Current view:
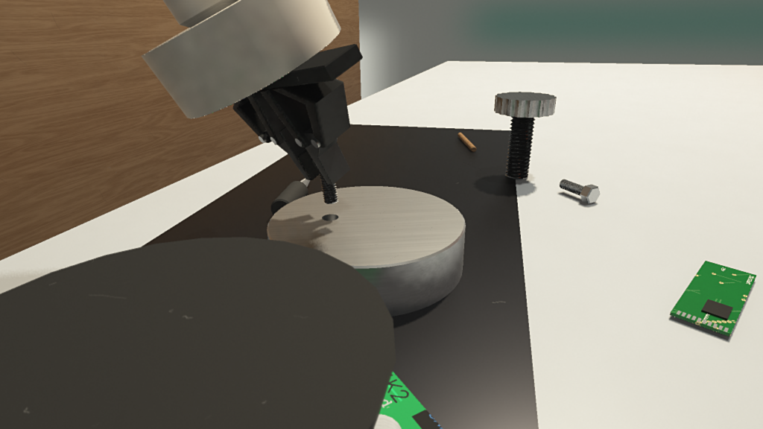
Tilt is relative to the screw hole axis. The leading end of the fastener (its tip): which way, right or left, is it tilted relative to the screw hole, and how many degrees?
Right, 5°
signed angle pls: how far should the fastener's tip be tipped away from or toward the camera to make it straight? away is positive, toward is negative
+7°
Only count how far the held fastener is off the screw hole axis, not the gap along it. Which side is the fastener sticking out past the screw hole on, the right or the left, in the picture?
right
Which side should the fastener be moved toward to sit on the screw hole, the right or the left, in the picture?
left
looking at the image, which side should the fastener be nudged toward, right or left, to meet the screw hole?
left
